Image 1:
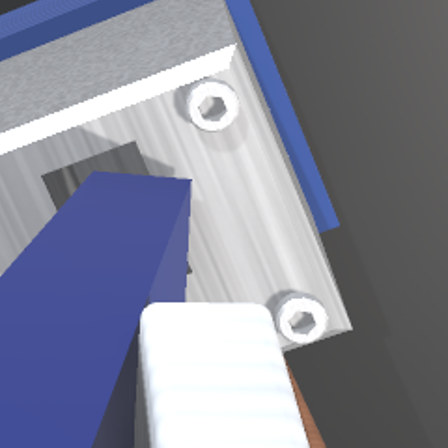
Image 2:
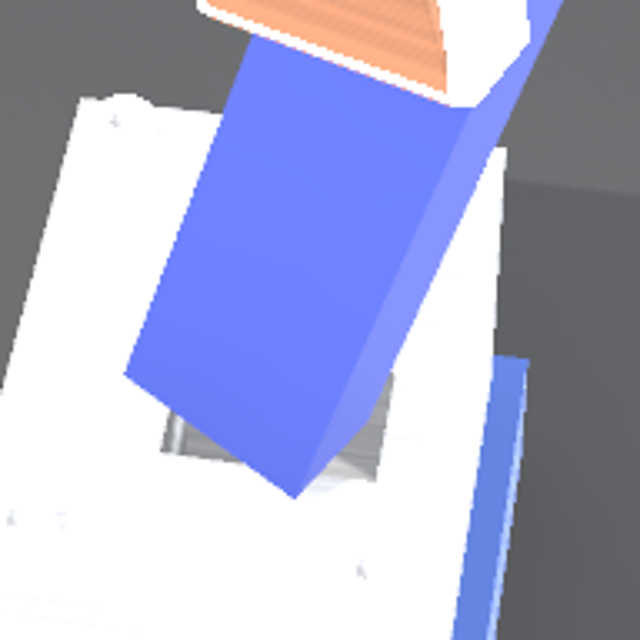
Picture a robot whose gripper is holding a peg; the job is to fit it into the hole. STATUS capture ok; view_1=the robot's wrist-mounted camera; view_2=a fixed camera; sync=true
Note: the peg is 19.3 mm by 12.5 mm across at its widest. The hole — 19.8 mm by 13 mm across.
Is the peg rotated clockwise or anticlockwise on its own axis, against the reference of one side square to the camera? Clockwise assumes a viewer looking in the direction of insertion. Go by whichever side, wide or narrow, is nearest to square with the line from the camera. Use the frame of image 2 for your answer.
clockwise
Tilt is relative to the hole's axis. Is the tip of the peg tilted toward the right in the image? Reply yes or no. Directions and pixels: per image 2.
no
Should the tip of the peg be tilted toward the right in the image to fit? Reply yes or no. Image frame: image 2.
yes
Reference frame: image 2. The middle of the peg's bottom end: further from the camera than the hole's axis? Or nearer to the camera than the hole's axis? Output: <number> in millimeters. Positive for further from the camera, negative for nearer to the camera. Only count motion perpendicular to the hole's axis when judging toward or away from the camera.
-1.3
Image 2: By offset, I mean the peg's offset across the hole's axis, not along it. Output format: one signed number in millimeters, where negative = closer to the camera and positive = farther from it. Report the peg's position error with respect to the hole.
-1.3
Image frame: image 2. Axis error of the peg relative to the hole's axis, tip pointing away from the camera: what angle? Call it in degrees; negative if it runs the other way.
1
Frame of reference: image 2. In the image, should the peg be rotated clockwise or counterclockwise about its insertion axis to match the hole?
counterclockwise
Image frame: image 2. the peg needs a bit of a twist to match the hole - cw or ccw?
ccw
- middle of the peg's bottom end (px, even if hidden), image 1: (138, 249)
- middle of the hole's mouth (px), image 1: (117, 224)
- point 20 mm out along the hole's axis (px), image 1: (116, 301)
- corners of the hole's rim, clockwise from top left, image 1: (40, 175), (135, 140), (192, 272), (100, 305)
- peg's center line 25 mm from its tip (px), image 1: (113, 302)
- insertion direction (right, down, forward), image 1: [0.08, -0.26, 0.96]
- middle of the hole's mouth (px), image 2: (278, 412)
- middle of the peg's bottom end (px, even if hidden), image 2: (243, 403)
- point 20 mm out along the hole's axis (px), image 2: (278, 267)
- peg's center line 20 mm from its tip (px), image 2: (301, 265)
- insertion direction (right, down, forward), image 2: [0.09, 0.71, 0.69]
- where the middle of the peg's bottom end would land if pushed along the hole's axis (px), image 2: (243, 423)
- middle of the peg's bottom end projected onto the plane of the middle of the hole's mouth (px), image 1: (138, 239)
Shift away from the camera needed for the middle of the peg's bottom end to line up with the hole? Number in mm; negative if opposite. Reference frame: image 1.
-2.0
